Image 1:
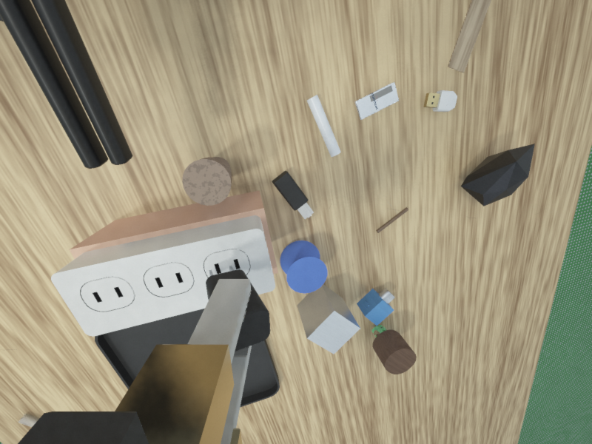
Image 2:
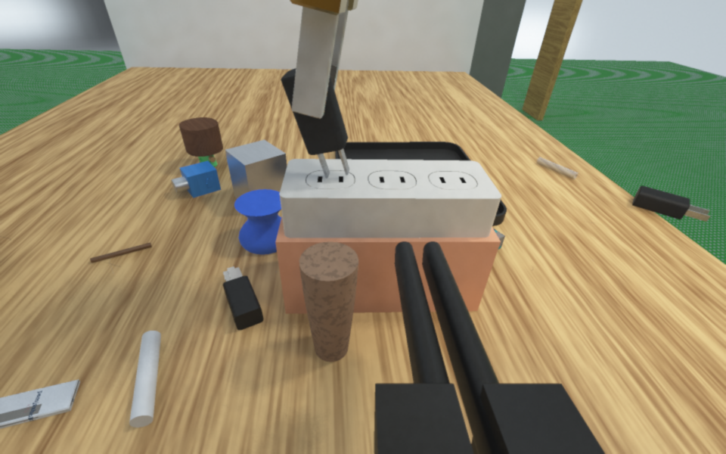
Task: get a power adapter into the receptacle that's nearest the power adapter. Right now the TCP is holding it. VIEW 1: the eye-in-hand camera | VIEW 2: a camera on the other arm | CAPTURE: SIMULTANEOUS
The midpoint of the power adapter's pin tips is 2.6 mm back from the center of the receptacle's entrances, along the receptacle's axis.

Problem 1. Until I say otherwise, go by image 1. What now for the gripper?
Swing the power adapter's tail end 14° left and 7° to the far side, pivoting on its leading end. Twist it 9° counterclockwise, as seen from its tail end. Shift the power adapter 3.5 mm right and 3.1 mm to the near side. Then guide it straight in.
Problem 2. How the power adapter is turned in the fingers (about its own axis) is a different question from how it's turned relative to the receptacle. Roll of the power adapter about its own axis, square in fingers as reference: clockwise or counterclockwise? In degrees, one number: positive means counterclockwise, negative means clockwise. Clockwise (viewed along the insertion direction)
-1
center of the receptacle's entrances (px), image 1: [227, 266]
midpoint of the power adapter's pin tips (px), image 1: [220, 271]
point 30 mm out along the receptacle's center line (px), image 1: [223, 293]
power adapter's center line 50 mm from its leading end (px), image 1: [239, 316]
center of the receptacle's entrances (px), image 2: [330, 179]
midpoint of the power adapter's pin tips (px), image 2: [337, 174]
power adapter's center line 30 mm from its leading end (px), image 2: [322, 127]
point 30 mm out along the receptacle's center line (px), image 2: [329, 131]
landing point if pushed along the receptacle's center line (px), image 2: [337, 178]
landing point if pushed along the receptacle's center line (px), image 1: [221, 269]
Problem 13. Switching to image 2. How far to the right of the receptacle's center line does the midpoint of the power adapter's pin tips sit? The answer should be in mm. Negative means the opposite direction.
4.5
